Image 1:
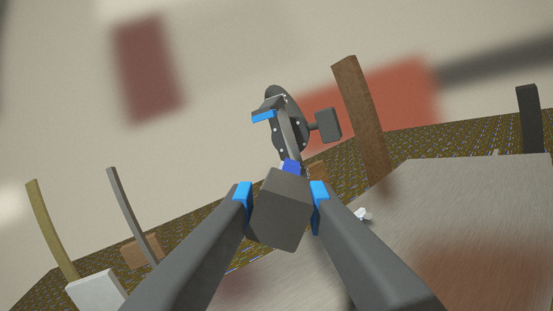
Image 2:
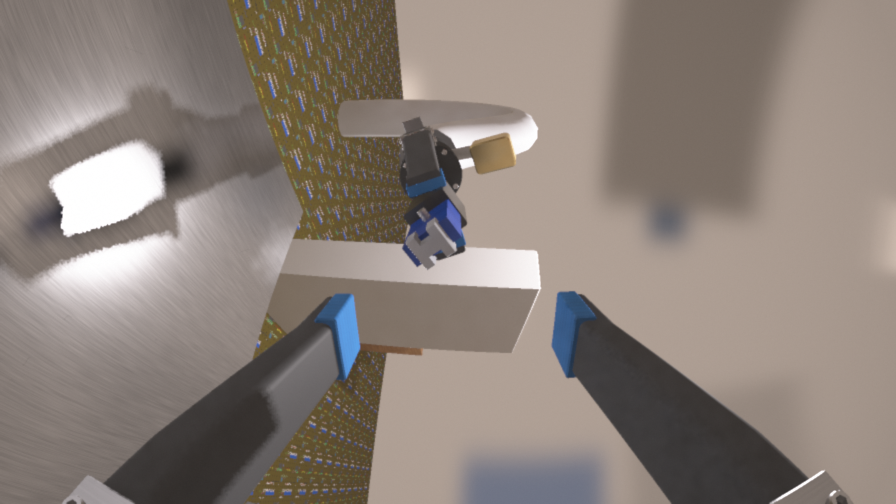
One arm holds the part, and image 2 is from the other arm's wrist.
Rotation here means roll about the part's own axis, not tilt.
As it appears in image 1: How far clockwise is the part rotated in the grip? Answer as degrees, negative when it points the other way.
18
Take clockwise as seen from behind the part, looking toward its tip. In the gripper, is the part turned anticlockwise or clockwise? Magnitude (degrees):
Clockwise, 18 degrees
